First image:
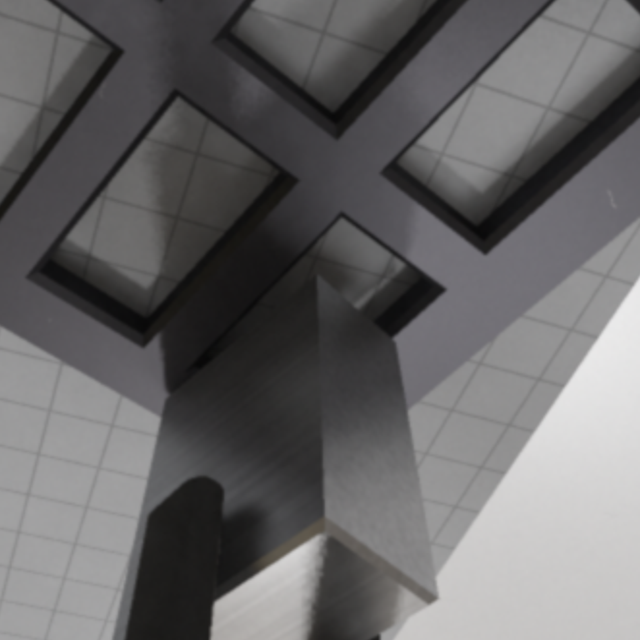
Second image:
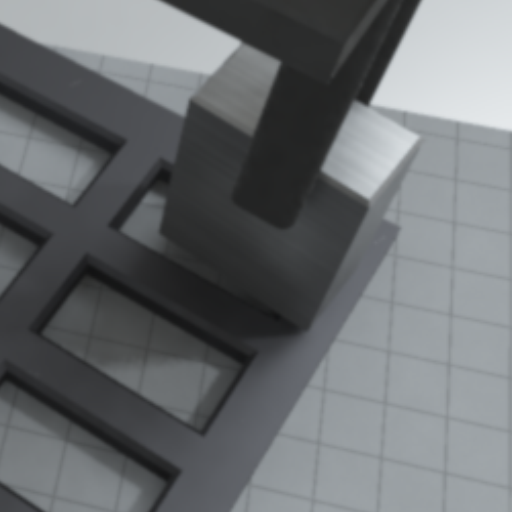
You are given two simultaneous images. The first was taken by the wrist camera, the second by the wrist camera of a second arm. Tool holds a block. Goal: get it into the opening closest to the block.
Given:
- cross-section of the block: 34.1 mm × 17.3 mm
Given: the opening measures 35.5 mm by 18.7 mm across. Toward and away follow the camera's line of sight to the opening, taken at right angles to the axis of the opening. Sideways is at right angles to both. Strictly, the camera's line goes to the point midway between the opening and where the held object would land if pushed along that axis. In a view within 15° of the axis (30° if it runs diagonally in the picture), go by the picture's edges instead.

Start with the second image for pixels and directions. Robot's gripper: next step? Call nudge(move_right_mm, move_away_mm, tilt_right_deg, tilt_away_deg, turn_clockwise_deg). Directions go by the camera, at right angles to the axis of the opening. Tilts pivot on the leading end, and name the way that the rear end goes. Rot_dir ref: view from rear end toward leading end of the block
nudge(-8.2, 1.8, 0, 2, -5)

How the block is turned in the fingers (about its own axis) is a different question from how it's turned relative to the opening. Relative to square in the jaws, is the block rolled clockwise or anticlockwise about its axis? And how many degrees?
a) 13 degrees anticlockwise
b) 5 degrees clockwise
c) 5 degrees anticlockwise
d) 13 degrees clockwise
b
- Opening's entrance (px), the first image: (311, 332)
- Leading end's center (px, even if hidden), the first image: (277, 367)
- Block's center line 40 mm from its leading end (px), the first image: (268, 594)
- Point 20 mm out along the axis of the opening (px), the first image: (317, 425)
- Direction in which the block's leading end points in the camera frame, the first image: [0.03, -0.49, 0.87]
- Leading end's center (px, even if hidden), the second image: (254, 253)
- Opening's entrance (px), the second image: (216, 235)
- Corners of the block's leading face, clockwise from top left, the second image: (208, 184), (348, 273), (304, 328), (163, 234)
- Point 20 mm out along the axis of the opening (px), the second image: (234, 176)
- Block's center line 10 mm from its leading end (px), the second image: (264, 227)
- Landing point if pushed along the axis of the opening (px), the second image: (254, 255)
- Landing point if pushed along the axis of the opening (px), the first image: (277, 365)
